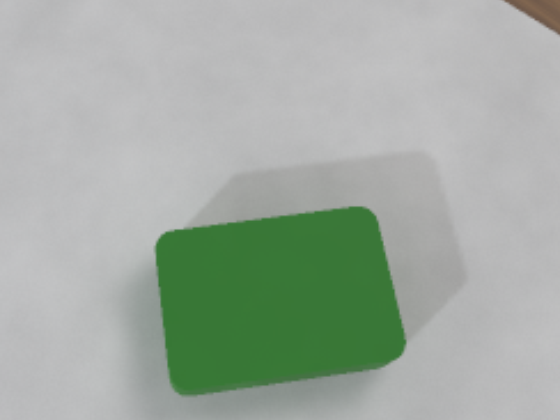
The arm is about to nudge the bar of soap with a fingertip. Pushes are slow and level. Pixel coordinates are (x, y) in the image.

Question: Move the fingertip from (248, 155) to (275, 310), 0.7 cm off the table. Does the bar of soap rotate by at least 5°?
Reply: No
